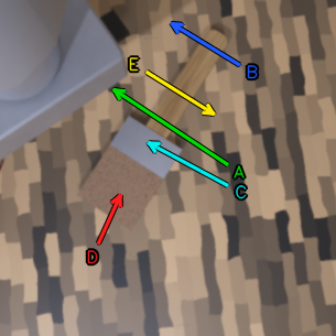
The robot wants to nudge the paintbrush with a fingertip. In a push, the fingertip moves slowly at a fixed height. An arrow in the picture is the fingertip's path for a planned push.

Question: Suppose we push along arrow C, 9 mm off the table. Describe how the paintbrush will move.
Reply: It slides, and turns clockwise by about 20° (seen from above).
